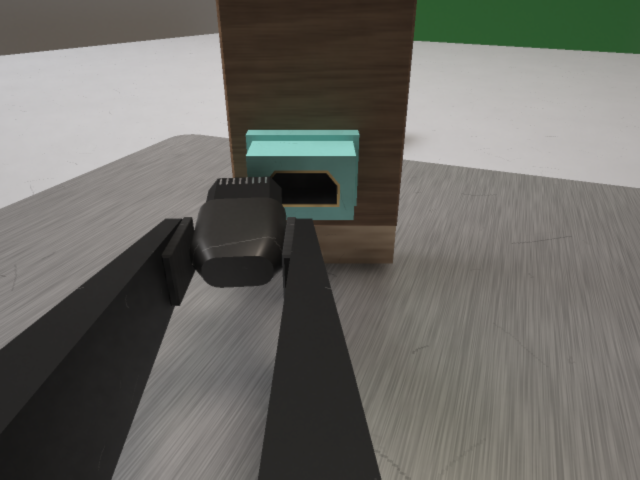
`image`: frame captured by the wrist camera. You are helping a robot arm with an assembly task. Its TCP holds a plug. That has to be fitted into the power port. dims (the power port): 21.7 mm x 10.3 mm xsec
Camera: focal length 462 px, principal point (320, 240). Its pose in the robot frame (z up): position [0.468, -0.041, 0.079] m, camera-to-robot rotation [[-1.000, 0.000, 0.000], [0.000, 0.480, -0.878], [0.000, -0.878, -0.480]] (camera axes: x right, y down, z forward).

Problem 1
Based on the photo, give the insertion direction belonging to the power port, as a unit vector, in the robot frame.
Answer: [0.00, -1.00, 0.00]

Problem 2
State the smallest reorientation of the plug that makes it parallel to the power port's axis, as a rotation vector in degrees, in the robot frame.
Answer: [8, 0, -5]

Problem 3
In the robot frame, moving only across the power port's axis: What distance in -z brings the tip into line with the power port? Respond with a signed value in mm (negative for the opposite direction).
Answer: +0.2

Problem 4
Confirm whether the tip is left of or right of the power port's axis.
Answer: left

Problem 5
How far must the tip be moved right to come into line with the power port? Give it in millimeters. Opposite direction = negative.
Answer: +16.2

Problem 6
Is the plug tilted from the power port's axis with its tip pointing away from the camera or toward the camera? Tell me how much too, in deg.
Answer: toward, 6.7°

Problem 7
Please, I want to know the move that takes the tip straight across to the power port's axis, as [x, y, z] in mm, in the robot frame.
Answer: [-16.7, 0.0, -0.2]

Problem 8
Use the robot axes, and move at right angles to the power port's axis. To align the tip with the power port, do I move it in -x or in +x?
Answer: -x

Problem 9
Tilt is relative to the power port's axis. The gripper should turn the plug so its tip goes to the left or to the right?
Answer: So the tip goes to the right.

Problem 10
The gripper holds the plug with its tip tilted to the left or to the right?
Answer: The tip is tilted to the left.

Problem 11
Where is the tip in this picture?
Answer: (245, 191)

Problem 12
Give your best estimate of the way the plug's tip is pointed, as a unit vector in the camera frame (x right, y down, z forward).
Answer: [-0.08, -0.60, 0.80]

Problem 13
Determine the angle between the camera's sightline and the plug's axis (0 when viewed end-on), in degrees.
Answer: 30.9°

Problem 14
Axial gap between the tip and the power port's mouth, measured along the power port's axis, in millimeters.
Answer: 2.5 mm

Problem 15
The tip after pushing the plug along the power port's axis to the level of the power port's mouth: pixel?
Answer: (246, 188)

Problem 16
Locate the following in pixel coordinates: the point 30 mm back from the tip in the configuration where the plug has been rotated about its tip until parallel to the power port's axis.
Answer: (227, 239)
